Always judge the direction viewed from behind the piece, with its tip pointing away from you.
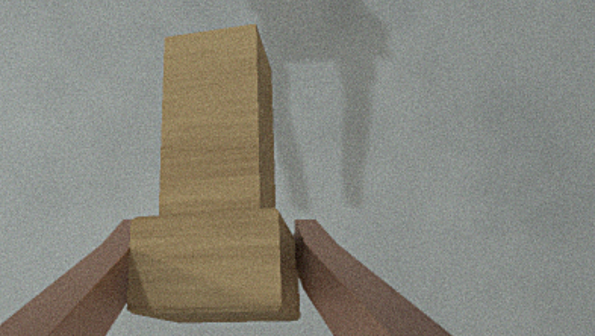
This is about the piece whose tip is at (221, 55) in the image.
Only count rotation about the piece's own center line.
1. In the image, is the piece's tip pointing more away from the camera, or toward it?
away

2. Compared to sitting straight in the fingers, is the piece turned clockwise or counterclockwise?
counterclockwise
